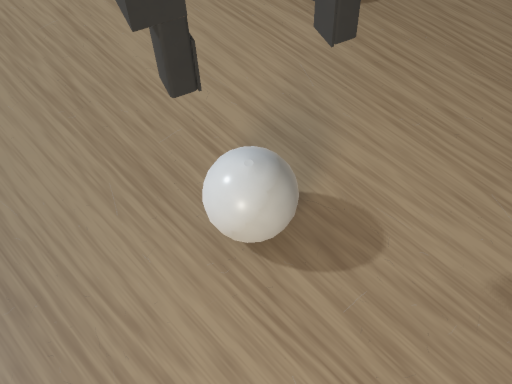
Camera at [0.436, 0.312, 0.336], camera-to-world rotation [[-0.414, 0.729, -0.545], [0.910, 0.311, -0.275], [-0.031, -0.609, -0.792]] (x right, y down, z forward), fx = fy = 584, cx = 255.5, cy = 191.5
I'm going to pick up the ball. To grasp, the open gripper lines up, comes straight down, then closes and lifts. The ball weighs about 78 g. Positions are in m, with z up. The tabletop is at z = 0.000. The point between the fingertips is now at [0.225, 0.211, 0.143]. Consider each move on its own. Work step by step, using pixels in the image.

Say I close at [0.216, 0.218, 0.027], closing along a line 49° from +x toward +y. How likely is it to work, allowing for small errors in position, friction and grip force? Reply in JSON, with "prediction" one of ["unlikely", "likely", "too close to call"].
Open fingertips: [256, 154] and [303, 230]
Their height above the table: 0.027 m
Way in: clear.
The fingers overlap it by 0.034 m from their tips.
Width at the pads: 0.058 m
Once gripped, the pads press on it about 20° from head-on.
Weight: about 78 g
Center of mass: [250, 194], 0.020 m horizontally from the middle of where it's gripped
The pads can hold that.
Answer: {"prediction": "likely"}

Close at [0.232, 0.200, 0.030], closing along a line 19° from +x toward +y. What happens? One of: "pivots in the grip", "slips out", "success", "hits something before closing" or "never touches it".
Open fingertips: [238, 242] and [250, 156]
Their height above the table: 0.030 m
Way in: clear.
The fingers overlap it by 0.033 m from their tips.
Width at the pads: 0.062 m
Once gripped, the pads press on it head-on.
Weight: about 78 g
Center of mass: [250, 194], 0.004 m horizontally from the middle of where it's gripped
The pads can hold that.
Answer: success

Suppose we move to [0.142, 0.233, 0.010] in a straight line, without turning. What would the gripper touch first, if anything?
Path of the gripper's tip: [260, 57] to [335, 138]
Height above the table: 0.143 m to 0.010 m
After 0.102 m, a finger hits the ball at [252, 149].
Answer: The ball
